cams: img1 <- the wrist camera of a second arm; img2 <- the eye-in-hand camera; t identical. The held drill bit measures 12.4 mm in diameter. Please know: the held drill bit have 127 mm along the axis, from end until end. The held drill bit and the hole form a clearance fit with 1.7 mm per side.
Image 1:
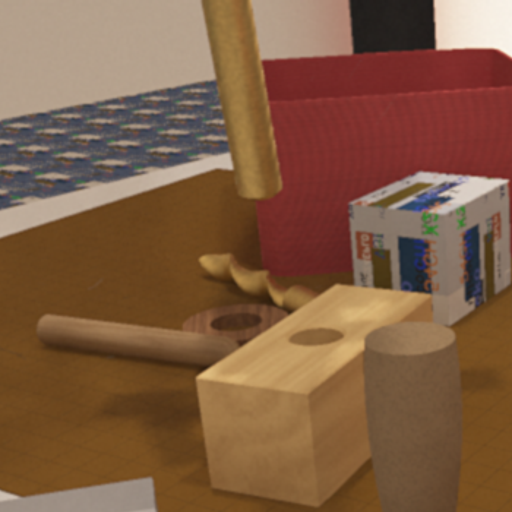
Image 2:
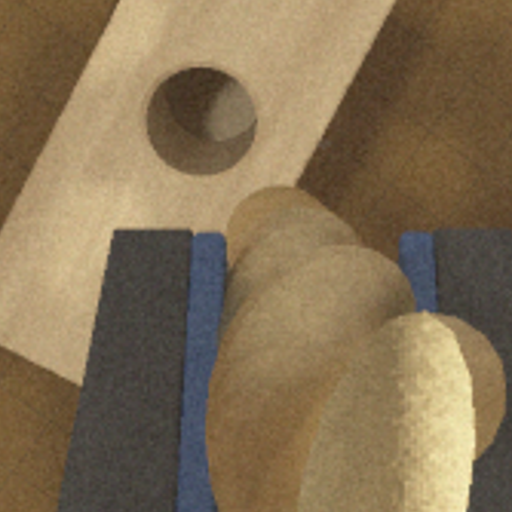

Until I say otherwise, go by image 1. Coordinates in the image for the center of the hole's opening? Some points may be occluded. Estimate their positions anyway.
(315, 334)
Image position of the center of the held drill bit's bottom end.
(260, 193)
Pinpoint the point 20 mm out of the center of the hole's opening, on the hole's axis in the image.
(309, 268)
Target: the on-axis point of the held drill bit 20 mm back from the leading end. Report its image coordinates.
(248, 123)
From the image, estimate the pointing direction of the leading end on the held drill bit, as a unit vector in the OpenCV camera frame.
[0.06, 0.82, 0.57]
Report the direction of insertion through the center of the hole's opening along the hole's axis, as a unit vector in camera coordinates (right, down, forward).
[0.03, 0.90, 0.43]
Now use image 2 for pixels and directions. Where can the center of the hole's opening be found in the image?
(200, 122)
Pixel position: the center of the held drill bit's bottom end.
(279, 238)
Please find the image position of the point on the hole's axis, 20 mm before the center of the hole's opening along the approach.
(189, 147)
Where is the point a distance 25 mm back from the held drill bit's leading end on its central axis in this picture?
(286, 255)
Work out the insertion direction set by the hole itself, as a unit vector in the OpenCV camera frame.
[0.00, -0.13, 0.99]
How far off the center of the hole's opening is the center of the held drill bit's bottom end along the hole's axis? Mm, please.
40.2 mm
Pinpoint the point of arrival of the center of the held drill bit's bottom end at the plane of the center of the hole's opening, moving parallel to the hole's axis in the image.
(285, 173)
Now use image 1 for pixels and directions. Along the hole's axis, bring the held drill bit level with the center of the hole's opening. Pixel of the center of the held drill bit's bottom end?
(275, 328)
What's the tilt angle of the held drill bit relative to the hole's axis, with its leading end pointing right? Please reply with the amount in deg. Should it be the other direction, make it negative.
+3
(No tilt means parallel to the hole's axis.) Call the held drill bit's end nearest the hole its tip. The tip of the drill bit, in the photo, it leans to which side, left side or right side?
right
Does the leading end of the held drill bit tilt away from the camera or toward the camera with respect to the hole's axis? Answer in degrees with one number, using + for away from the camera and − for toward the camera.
+9
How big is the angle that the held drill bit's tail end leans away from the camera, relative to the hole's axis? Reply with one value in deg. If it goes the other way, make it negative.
-9
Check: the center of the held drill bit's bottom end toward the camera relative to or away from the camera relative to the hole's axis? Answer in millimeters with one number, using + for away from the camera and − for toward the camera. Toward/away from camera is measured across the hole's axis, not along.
+8.0
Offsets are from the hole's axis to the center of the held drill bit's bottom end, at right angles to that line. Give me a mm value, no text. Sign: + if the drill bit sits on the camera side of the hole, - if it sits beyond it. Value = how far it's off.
-8.0
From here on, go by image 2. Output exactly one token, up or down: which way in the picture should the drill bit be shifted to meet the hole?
up
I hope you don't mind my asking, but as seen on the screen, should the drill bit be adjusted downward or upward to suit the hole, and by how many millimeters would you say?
Upward, 7.2 mm
